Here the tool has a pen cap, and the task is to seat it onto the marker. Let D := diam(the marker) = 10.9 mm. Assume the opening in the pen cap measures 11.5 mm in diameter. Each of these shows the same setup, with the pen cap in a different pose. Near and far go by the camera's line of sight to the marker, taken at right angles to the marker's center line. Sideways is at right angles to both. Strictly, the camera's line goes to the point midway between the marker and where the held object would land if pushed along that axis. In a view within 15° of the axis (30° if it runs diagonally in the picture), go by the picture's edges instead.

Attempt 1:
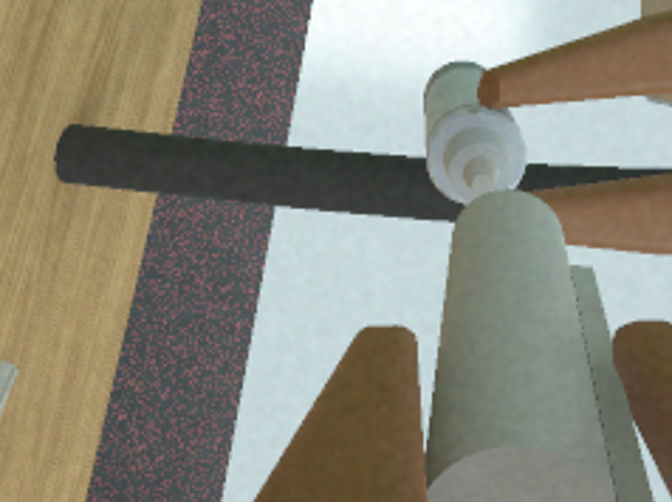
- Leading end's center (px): (507, 241)
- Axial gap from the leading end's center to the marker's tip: 17.9 mm

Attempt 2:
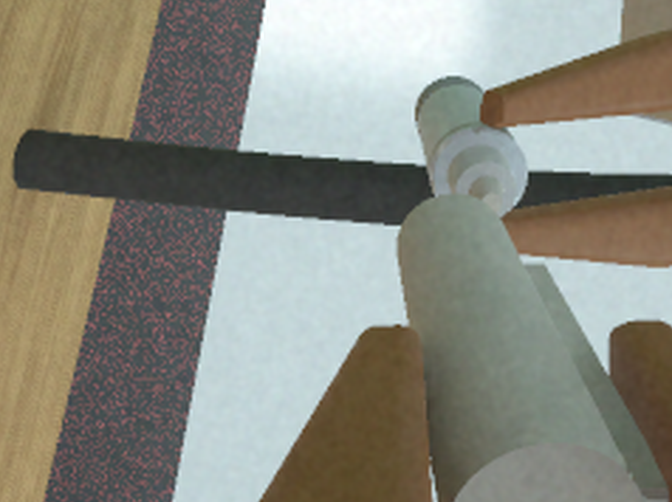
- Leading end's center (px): (451, 245)
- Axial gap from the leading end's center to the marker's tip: 20.6 mm

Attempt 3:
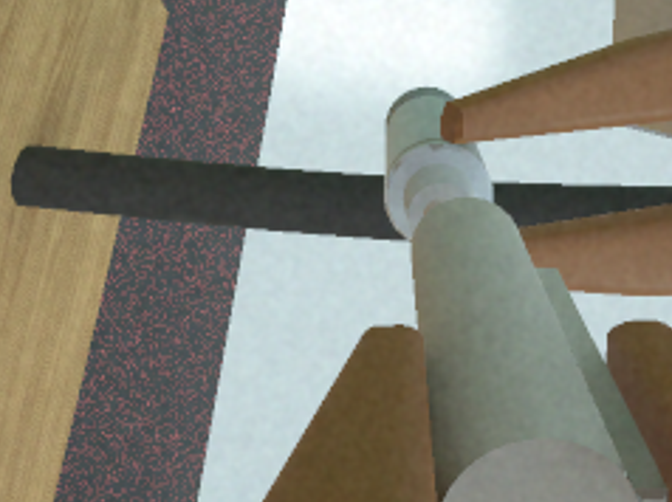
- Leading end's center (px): (465, 248)
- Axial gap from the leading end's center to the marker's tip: 6.5 mm

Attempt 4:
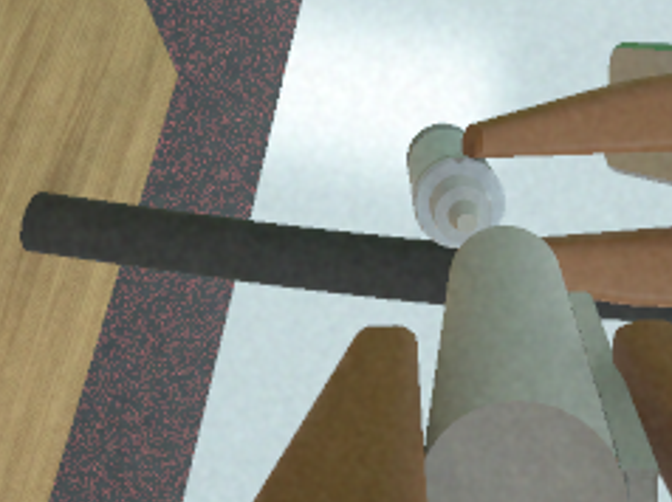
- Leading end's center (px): (504, 278)
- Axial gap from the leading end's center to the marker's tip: 28.7 mm

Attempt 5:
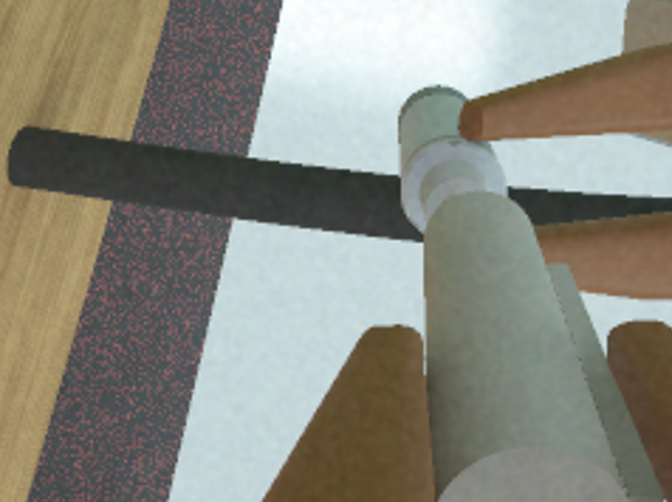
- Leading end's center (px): (478, 242)
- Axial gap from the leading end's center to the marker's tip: 9.4 mm

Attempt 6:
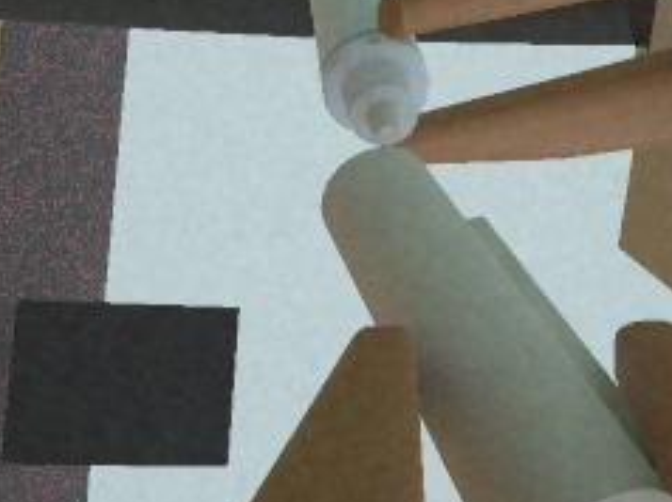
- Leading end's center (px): (375, 195)
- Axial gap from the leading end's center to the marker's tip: 14.0 mm

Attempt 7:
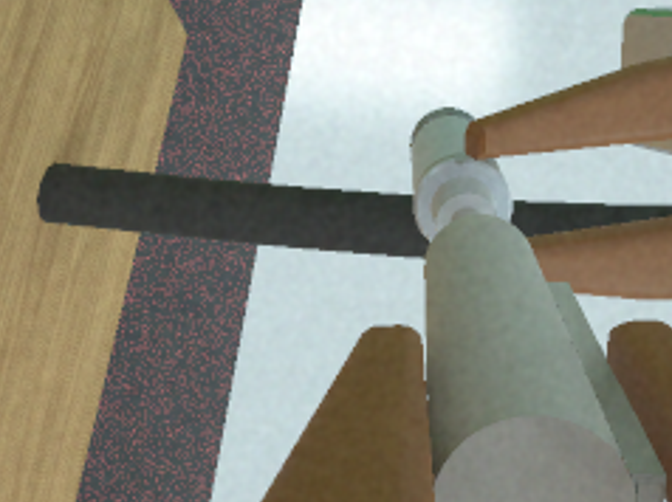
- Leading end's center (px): (479, 267)
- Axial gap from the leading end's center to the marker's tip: 19.5 mm
